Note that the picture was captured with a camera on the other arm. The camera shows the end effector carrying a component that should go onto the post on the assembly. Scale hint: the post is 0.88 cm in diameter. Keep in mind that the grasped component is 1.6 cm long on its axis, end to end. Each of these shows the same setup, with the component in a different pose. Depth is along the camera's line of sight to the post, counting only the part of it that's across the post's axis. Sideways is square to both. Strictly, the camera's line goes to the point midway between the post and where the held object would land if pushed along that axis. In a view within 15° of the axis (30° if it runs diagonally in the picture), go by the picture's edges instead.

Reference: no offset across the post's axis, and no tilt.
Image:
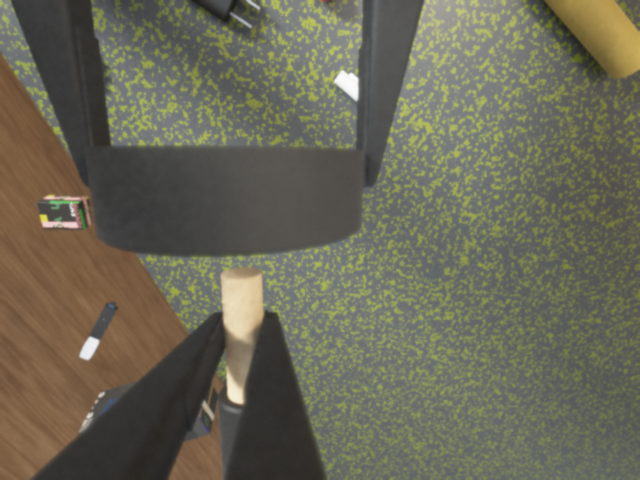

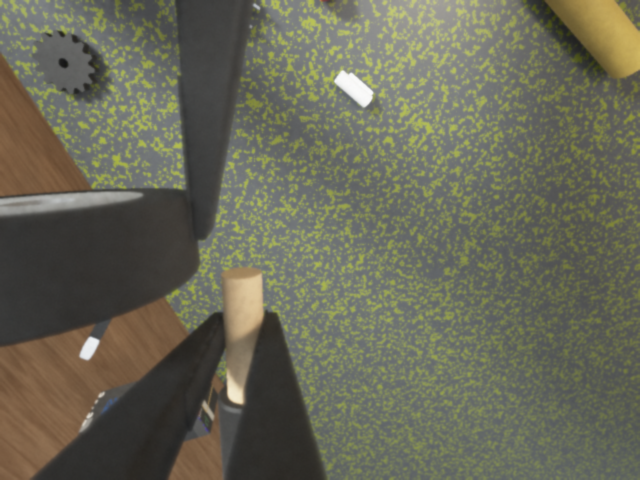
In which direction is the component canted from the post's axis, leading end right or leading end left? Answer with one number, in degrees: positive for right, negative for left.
2
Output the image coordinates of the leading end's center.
(57, 284)
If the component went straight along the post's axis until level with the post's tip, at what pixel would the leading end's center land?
(57, 289)
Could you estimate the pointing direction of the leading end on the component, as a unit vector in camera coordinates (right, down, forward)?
[0.03, 0.97, 0.23]

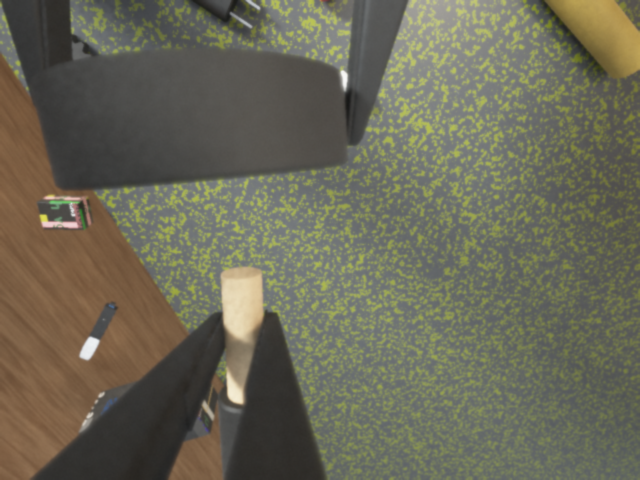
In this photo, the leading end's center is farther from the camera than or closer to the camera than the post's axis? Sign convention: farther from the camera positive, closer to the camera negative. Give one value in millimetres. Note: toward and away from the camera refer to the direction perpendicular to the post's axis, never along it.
-2.5
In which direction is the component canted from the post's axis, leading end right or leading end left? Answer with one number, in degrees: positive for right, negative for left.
5
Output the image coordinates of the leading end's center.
(216, 174)
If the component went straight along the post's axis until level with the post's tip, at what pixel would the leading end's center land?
(222, 277)
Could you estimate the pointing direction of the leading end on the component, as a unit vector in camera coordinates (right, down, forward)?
[0.08, 0.97, 0.23]

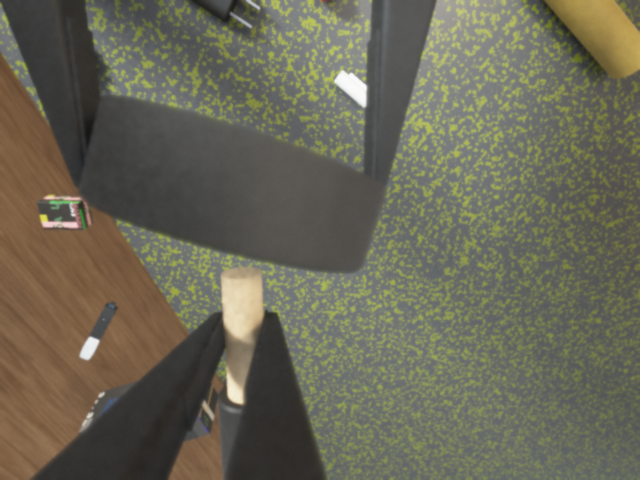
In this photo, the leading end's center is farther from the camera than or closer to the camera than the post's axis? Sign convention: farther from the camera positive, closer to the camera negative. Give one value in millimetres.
-6.4
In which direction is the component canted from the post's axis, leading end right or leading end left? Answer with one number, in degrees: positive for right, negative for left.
-18
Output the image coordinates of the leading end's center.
(234, 231)
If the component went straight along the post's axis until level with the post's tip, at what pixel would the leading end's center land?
(236, 282)
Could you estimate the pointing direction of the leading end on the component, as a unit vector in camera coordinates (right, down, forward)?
[-0.28, 0.96, 0.08]

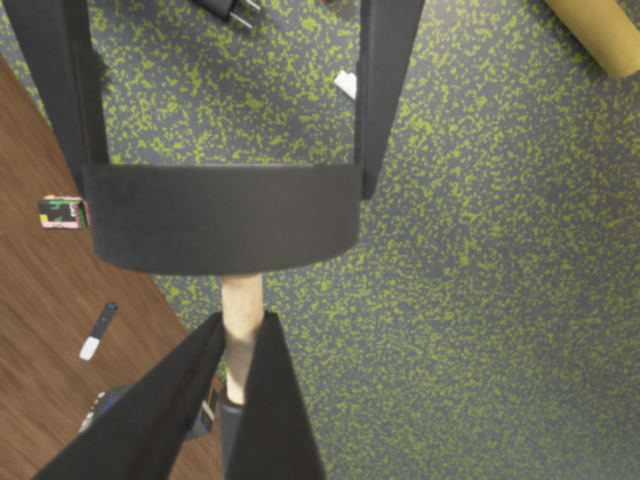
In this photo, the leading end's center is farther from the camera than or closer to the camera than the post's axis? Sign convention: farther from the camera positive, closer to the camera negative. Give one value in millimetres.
-0.3
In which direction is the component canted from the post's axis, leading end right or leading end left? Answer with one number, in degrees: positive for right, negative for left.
0
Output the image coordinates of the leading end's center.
(236, 238)
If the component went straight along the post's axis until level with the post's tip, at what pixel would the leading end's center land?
(238, 273)
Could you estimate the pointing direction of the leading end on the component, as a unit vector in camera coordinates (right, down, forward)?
[0.00, 0.98, 0.22]

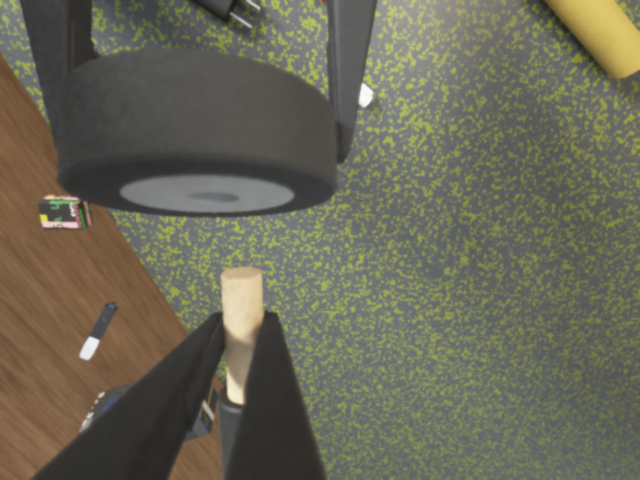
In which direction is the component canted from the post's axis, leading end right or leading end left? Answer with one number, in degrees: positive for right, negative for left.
-2
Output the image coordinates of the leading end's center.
(212, 198)
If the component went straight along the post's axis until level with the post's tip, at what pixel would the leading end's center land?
(217, 274)
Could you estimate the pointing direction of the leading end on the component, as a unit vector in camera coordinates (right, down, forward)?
[0.05, 0.99, -0.09]

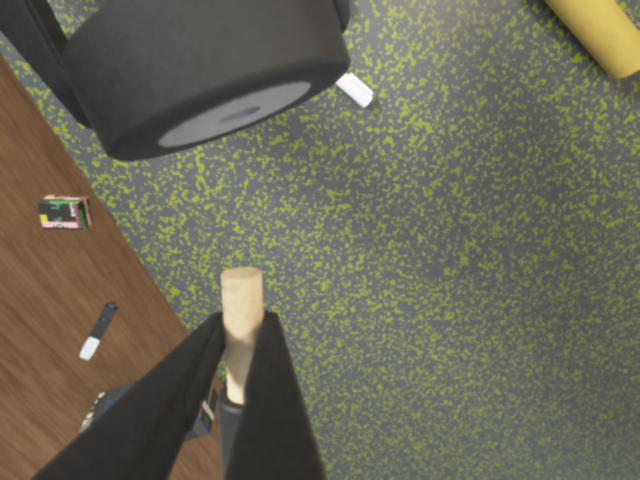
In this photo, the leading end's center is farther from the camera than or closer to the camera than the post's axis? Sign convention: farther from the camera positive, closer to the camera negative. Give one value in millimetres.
4.4
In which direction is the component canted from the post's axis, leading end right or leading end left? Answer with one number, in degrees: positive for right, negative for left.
22
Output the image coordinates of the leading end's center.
(237, 116)
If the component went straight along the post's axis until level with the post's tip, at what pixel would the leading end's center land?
(243, 267)
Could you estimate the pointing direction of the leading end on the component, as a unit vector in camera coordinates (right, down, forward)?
[0.37, 0.90, 0.24]

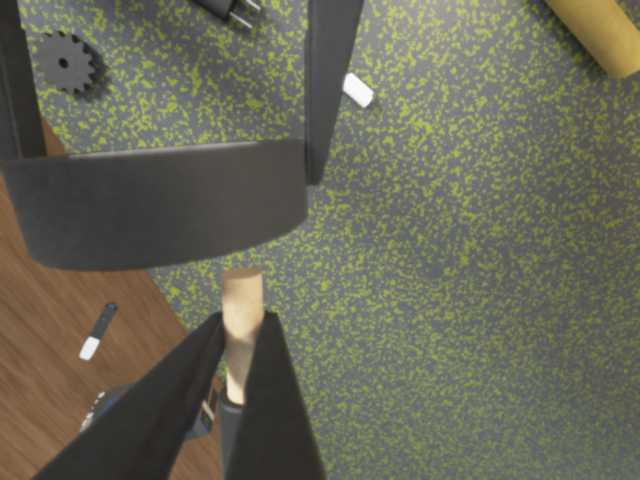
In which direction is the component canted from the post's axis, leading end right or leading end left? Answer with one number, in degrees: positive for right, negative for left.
5
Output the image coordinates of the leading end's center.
(185, 224)
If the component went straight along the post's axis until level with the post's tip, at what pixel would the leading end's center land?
(189, 275)
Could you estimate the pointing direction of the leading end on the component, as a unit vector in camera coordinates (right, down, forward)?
[0.06, 0.95, 0.30]
